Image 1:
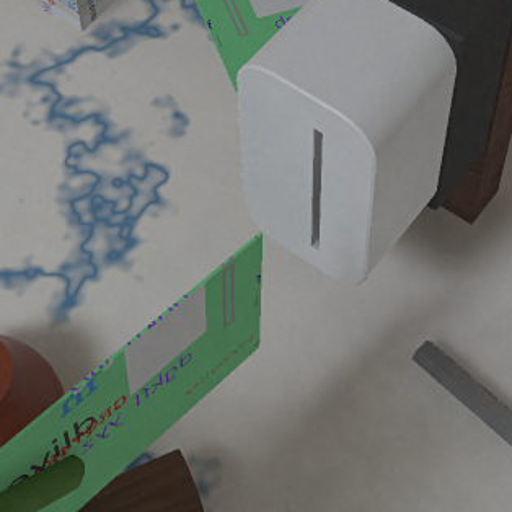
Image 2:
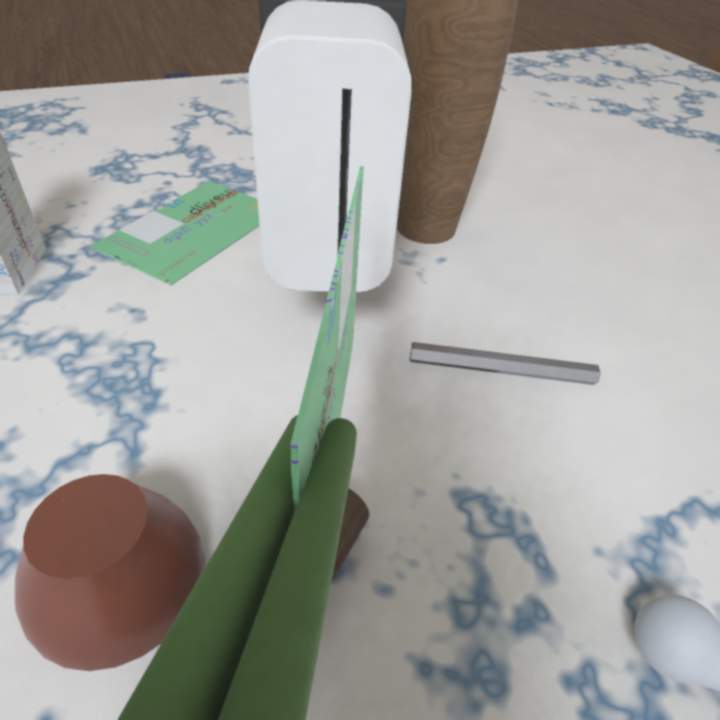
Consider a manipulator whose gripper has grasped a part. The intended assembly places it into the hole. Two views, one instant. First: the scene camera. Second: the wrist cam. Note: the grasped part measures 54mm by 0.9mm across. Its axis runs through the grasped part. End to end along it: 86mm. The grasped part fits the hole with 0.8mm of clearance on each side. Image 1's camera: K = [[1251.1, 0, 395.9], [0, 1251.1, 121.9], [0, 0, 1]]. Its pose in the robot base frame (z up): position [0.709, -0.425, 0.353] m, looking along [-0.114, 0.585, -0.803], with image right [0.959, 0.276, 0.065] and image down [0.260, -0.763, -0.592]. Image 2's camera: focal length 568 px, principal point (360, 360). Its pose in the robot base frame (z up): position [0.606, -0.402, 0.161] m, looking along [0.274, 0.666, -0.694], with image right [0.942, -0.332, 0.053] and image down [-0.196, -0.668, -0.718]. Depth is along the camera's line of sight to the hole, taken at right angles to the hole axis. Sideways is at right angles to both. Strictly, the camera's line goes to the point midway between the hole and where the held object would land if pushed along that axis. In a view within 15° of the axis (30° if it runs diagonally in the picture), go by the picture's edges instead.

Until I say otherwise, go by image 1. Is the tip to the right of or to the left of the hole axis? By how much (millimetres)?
Right, 5.8 mm
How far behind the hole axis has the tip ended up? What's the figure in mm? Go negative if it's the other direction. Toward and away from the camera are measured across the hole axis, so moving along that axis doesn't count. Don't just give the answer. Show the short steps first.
Image 1: tip at (260, 292), hole at (316, 194)
Image 2: tip at (356, 265), hole at (343, 189)
Let g be the gap along the axis, d the offset away from image 1's camera, and s the offset to the right in image 1
s ≈ 5.8 mm
In image 1 it looks 27.5 mm out along the axis: 0.9 g + 0.45 d = 27.5
In image 2 it looks 19.3 mm out along the axis: 0.46 g + 0.82 d + 0.33 s = 19.3
Solving: g = 27.7 mm, d = 5.6 mm
=> 5.6
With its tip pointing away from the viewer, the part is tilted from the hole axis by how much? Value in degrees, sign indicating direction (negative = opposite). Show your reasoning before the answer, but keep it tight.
If it were straight, the part would be seen about 69° from end-on
It's seen about 68° from end-on
Its rear end leans 69 - 68 = 1° toward the viewer, so its tip points away from the viewer
=> 1
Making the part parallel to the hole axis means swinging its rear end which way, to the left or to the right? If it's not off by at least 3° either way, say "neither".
Right
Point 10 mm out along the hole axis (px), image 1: (292, 221)
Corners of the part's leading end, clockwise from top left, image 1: (260, 234), (263, 237), (260, 344), (257, 341)
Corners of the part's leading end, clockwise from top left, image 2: (359, 171), (363, 171), (353, 341), (350, 340)
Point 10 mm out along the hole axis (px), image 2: (343, 206)
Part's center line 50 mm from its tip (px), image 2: (330, 397)
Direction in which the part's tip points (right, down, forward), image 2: [0.10, -0.65, 0.76]
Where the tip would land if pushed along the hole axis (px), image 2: (354, 211)
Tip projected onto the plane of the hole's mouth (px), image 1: (326, 216)
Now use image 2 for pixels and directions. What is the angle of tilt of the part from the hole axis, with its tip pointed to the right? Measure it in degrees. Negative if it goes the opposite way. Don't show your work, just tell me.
7
